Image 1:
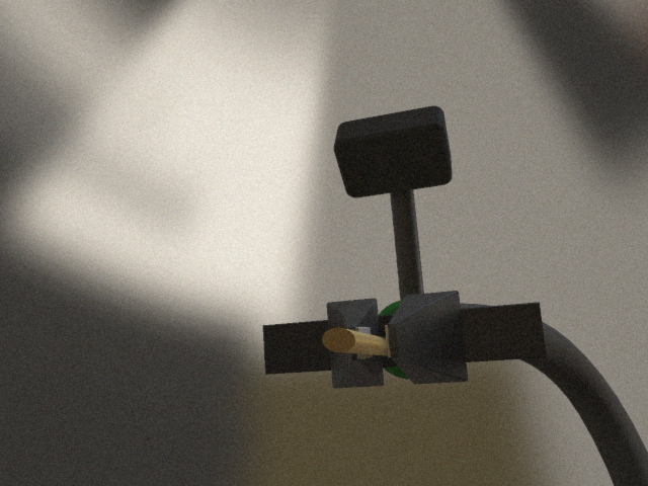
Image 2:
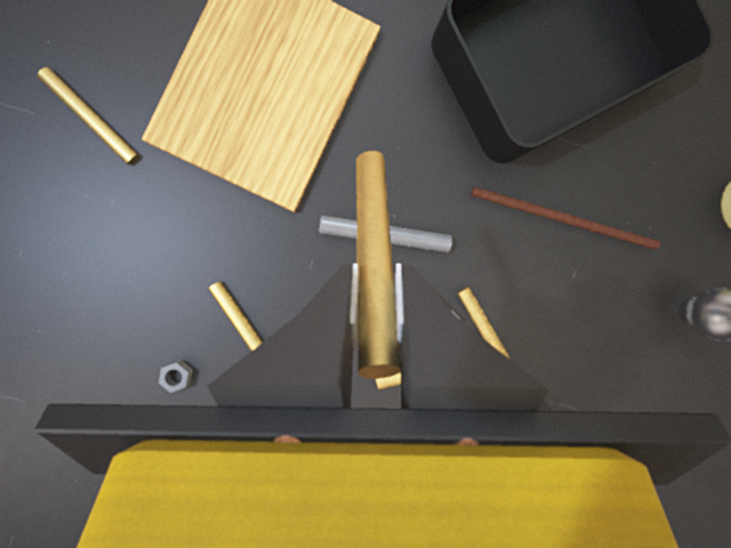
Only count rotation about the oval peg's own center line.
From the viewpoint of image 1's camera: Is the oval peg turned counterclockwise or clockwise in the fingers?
Clockwise
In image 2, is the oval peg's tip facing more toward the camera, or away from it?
Away
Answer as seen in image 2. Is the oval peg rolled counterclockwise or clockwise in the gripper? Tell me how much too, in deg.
Counterclockwise, 8 degrees
